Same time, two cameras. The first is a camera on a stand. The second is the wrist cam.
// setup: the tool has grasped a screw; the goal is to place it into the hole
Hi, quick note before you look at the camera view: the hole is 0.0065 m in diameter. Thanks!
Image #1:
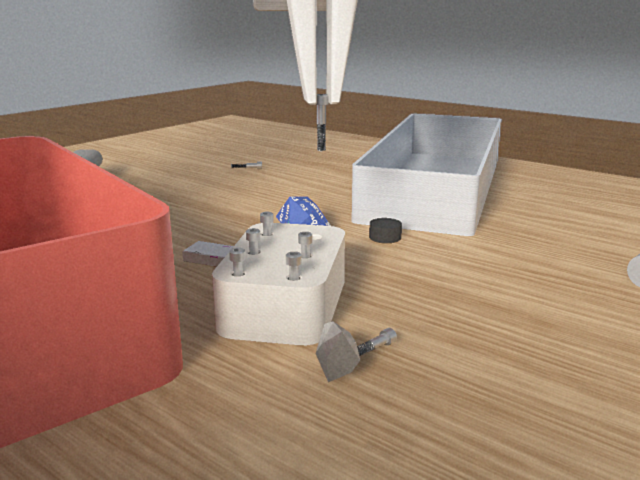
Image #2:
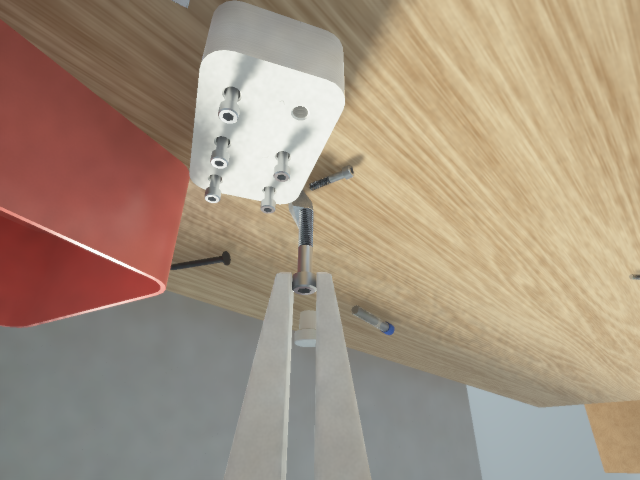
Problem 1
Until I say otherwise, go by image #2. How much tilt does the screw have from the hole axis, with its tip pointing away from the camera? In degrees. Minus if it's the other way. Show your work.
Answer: If it were straight, the screw would be seen about 56° from end-on
It's seen about 56° from end-on
Its tail end leans 56 - 56 = 0°
=> 0

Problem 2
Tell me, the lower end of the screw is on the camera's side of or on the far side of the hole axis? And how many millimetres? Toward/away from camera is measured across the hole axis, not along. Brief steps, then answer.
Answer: Image #2: tip at [306, 211], hole at [300, 113]
Image #1: tip at [321, 150], hole at [315, 236]
Let g be the gap along the axis, d the offset away from image #2's camera, and s the offset to the right in image #2
s ≈ 3.7 mm
In image #2 it looks 32.3 mm out along the axis: 0.67 g + 0.74 d - 0.01 s = 32.3
In image #1 it looks 47.0 mm out along the axis: 0.93 g - 0.35 d + 0.03 s = 47.0
Solving: g = 49.9 mm, d = -1.5 mm
=> camera's side, 1.5 mm
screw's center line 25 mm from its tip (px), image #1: [321, 104]
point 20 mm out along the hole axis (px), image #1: [315, 203]
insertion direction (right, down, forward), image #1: [0.00, 0.94, 0.35]
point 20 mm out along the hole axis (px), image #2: [298, 149]
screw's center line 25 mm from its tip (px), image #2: [304, 276]
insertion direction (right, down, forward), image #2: [0.01, -0.87, 0.50]
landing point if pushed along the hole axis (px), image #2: [309, 111]
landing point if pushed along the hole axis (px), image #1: [321, 235]
